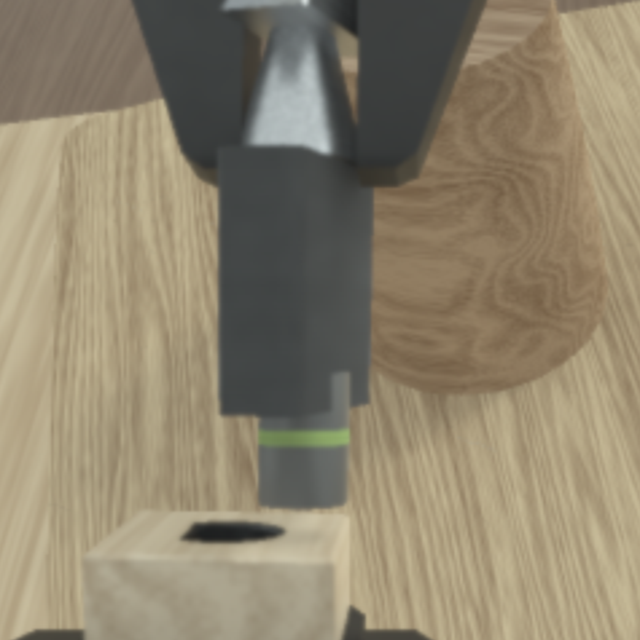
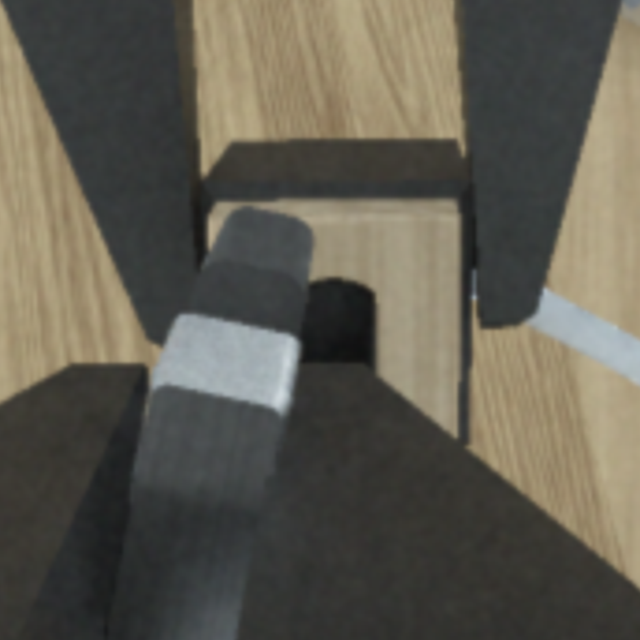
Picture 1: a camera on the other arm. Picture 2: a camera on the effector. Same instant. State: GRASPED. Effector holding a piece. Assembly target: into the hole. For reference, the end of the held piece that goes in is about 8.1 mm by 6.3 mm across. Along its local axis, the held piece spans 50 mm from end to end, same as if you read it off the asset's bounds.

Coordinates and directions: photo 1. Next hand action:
Tilt the piece's rear end 2.1 degrees nearer to the camera, pivoting on its tip. Turn it 12.7 degrees anticlockwise, as seen from its rear end. Shift the piece 6 mm to the left and 3 mm further from the camera. Then guide it straight in.
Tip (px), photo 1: (299, 503)
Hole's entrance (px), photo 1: (225, 531)
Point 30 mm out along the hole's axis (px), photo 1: (225, 171)
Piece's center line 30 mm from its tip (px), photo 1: (302, 135)
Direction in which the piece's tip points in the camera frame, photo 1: [-0.01, 0.98, 0.20]
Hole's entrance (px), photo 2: (334, 340)
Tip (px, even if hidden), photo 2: (251, 324)
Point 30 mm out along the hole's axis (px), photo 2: (322, 444)
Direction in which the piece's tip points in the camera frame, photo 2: [0.02, -0.26, 0.97]
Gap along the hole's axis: 3 mm
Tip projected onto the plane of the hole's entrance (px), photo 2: (254, 317)
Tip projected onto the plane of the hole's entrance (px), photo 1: (298, 537)
